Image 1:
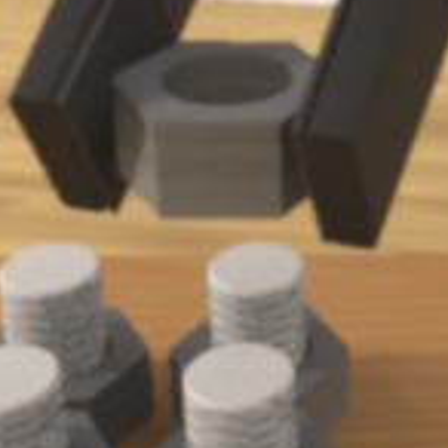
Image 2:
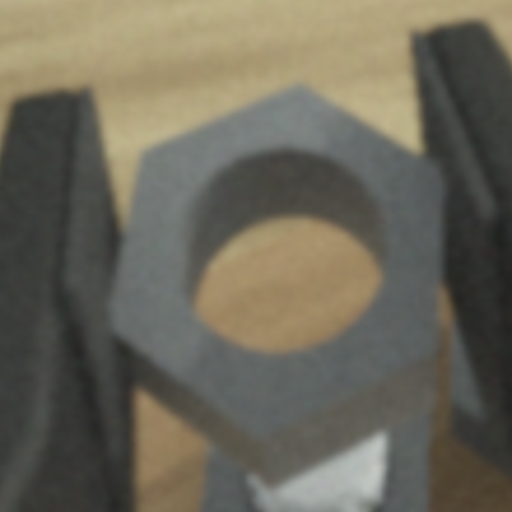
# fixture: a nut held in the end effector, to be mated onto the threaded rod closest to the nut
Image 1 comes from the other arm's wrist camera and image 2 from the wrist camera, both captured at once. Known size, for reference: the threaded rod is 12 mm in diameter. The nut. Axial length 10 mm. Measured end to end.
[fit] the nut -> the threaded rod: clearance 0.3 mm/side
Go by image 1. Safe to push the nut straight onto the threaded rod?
Yes. It's lined up and straight, so guide it straight on.
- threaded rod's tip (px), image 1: (239, 372)
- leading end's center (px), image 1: (231, 172)
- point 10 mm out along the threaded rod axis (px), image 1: (236, 292)
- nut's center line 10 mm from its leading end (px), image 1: (227, 80)
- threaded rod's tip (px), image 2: (309, 424)
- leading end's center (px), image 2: (291, 309)
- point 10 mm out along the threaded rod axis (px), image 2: (302, 380)
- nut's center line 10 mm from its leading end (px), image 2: (281, 245)
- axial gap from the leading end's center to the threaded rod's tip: 23.7 mm
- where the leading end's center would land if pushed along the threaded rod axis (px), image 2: (309, 426)
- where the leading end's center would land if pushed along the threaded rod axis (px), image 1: (239, 372)
